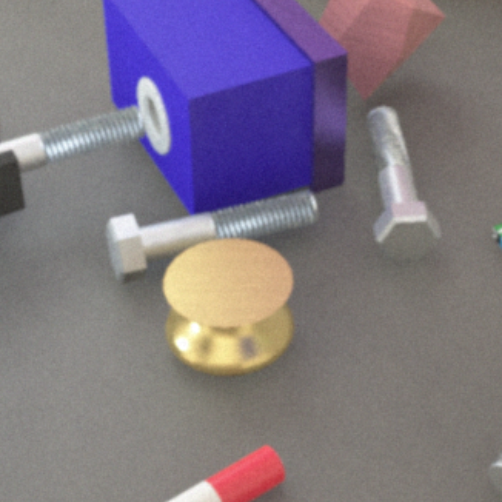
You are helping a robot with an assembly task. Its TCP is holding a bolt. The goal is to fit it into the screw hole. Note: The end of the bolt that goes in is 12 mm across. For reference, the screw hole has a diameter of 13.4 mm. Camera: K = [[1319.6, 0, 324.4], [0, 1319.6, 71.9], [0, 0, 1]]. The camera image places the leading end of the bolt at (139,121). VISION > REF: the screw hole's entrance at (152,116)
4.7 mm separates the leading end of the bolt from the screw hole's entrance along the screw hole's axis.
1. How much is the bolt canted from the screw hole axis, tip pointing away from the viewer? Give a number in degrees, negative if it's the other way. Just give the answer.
0
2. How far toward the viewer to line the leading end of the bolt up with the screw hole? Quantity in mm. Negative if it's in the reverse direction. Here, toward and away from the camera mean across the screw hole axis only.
0.3
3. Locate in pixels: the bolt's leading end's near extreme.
(143,120)
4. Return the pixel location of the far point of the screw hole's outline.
(147,118)
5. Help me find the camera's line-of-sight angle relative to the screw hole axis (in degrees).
74
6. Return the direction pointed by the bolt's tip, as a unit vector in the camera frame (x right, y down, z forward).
[0.88, -0.25, 0.40]
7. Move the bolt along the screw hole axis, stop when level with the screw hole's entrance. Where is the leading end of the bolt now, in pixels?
(152,117)
